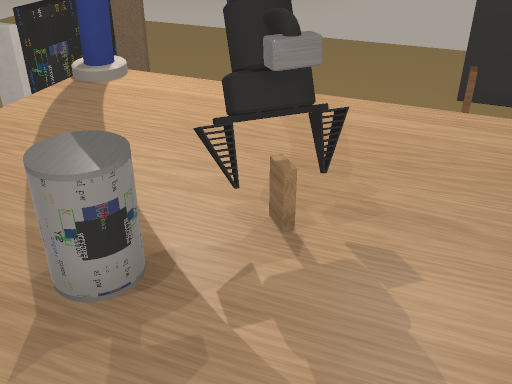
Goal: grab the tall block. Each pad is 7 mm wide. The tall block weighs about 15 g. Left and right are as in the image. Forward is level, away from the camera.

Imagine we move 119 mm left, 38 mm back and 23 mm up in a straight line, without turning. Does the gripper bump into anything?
Yes.
